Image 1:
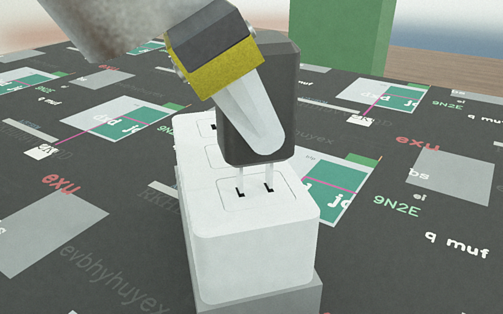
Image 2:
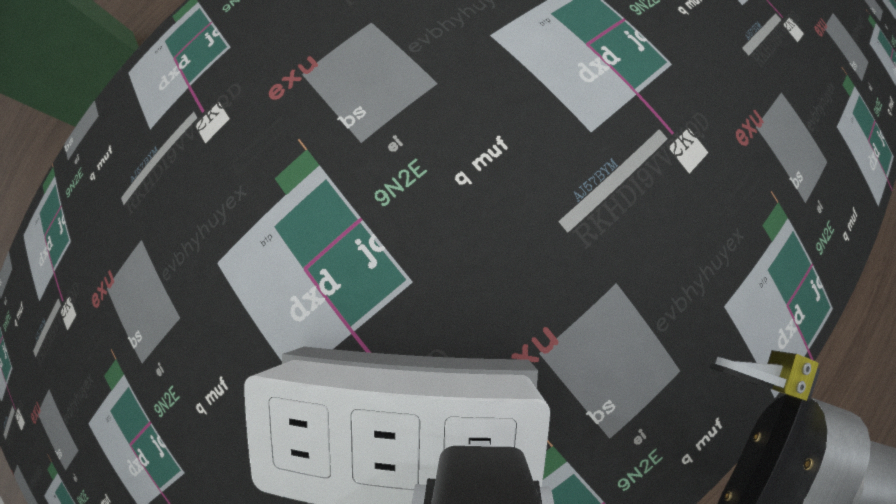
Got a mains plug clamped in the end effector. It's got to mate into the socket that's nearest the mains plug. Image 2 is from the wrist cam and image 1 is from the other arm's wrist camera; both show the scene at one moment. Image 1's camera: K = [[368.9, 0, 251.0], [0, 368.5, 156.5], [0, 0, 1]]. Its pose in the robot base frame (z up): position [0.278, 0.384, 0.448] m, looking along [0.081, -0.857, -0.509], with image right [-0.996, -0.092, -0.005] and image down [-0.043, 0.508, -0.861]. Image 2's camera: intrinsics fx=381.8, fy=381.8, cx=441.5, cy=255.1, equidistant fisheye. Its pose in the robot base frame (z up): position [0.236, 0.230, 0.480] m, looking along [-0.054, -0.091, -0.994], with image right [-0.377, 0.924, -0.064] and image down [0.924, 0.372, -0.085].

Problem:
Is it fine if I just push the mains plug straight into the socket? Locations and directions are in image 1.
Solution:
Yes. It's lined up and straight, so push it straight in.
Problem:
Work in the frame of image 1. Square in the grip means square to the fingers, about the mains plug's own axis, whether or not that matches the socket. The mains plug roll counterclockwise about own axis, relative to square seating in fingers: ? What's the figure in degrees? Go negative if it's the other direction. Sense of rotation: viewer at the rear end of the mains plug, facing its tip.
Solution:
0
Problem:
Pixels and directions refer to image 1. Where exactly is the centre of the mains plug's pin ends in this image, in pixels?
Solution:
[254, 187]
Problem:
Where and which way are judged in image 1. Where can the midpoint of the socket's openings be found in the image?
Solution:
[254, 189]
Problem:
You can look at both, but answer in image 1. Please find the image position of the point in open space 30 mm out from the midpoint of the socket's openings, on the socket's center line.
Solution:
[254, 126]
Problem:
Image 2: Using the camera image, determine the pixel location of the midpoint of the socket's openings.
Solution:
[478, 457]
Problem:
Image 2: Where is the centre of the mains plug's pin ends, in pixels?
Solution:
[478, 458]
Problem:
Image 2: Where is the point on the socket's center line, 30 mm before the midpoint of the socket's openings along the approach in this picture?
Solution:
[481, 502]
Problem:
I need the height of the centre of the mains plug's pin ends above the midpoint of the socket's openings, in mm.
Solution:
1
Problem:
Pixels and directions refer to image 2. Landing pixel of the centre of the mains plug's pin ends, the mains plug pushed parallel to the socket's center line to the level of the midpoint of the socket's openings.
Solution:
[478, 457]
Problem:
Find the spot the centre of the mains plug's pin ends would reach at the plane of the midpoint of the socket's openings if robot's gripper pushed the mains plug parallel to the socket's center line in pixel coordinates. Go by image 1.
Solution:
[254, 189]
